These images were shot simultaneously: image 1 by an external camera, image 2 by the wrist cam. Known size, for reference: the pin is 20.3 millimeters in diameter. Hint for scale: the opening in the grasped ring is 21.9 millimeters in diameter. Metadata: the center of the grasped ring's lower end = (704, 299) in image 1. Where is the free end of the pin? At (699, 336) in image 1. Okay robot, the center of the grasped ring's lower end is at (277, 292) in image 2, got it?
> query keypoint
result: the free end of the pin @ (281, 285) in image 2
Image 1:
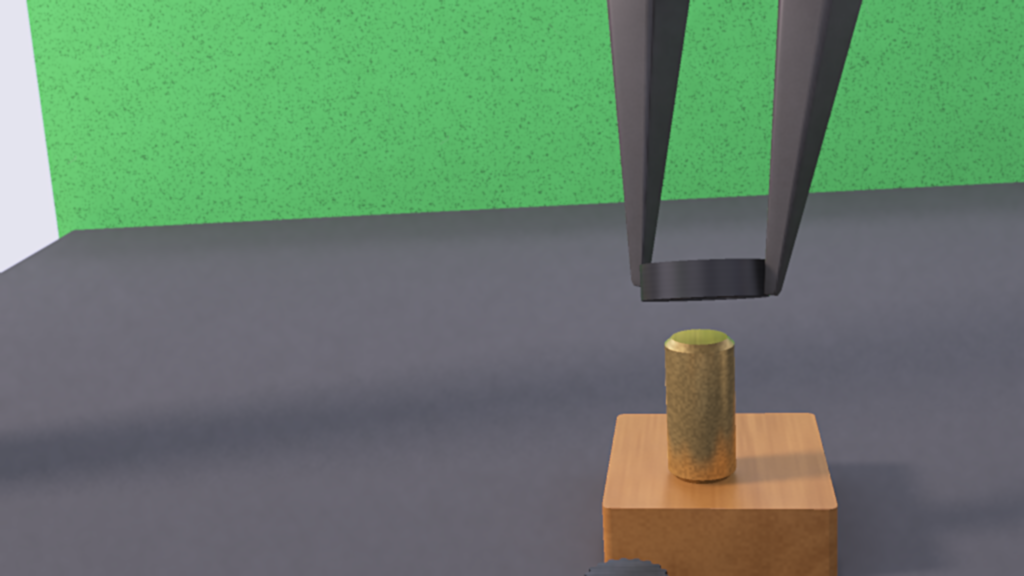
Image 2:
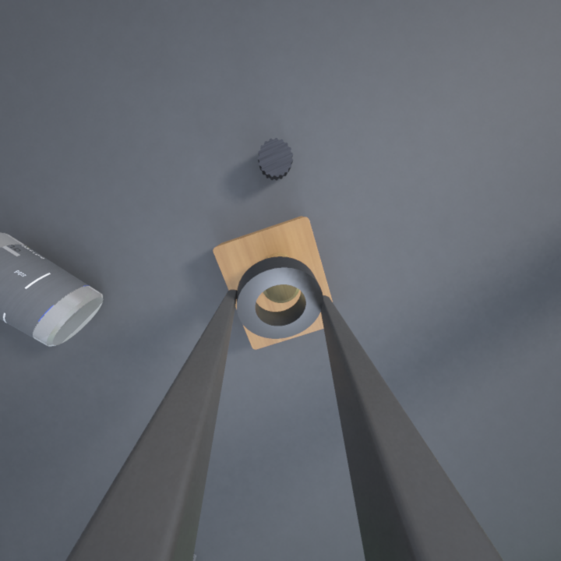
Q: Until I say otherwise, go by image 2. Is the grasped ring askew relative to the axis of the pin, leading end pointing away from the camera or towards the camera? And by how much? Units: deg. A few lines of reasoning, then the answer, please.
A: If it were straight, the grasped ring would be seen about 19° from end-on
It's seen about 34° from end-on
Its back end leans 34 - 19 = 15° away from the camera, so its leading end points towards the camera
Answer: Towards, 15°
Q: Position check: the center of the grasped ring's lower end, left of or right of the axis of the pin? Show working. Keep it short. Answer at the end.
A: Leading end at (277, 292), pin at (281, 285)
Gap along the axis ≈ 11.6 mm
Pushed straight on, it lands at (277, 285)
Its miss has a component of 3.9 px left
Scale that way ≈ 1.97 px/mm
Offset = 3.9 / 1.97 = 2.0 mm
Answer: Left
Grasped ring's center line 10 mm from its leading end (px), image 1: (703, 264)
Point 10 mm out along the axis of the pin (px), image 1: (698, 303)
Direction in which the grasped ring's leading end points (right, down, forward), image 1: [0.03, 1.00, -0.04]
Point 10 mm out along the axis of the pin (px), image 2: (281, 292)
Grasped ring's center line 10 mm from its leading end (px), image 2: (280, 305)
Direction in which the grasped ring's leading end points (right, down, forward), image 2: [-0.14, -0.50, 0.85]
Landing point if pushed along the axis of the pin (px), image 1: (705, 337)
